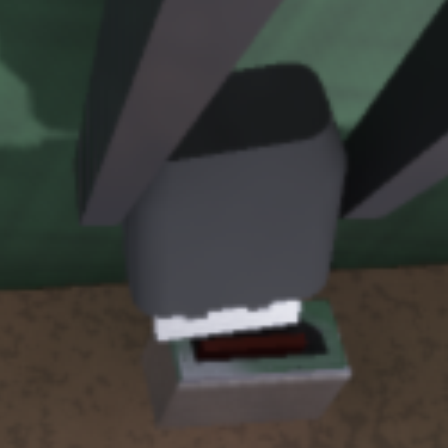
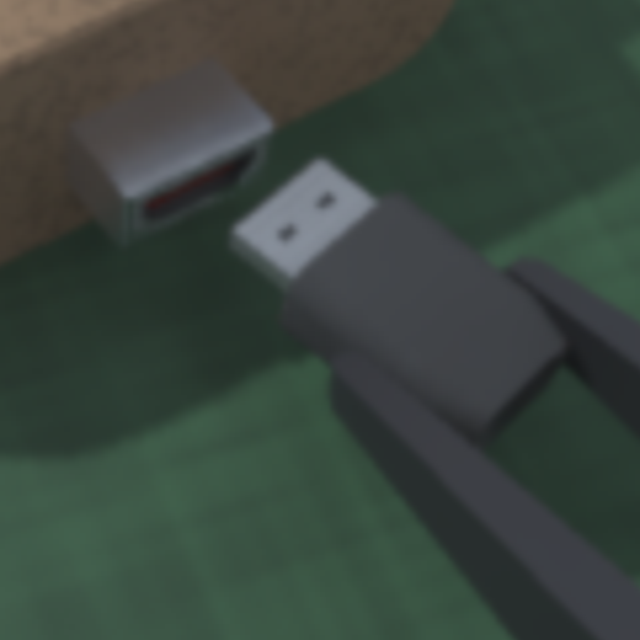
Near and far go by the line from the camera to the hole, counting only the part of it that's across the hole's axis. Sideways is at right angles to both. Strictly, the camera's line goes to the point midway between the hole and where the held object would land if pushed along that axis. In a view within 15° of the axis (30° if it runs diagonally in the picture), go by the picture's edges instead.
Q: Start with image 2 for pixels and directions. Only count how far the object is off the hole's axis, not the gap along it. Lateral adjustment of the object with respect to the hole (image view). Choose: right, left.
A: Left

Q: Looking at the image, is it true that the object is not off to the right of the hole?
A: No

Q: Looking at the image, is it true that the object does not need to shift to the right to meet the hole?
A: Yes

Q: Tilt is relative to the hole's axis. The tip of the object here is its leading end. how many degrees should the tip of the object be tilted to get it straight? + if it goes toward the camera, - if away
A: -7°

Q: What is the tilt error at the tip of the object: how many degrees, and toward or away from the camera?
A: 7° toward the camera

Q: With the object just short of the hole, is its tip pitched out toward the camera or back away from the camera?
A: Out toward the camera

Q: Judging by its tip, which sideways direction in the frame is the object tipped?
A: Left

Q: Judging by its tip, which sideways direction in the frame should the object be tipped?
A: Right
